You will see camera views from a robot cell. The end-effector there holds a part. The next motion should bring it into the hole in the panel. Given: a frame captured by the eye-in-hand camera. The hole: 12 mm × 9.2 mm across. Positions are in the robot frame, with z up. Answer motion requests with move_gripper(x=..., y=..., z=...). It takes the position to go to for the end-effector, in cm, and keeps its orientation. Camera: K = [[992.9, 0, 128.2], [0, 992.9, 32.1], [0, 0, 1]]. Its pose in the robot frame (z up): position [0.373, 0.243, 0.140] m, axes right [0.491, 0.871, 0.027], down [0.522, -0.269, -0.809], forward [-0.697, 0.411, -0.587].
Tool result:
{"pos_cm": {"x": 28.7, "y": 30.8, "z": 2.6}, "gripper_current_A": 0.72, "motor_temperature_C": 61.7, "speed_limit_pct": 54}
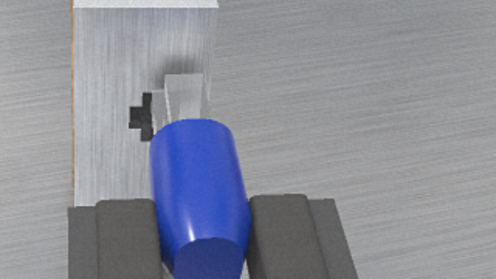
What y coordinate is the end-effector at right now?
30.8 cm
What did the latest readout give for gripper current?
0.72 A
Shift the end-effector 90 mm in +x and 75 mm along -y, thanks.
move_gripper(x=37.7, y=23.3, z=2.6)
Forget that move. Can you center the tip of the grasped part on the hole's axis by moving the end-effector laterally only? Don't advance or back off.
move_gripper(x=28.5, y=30.5, z=2.0)
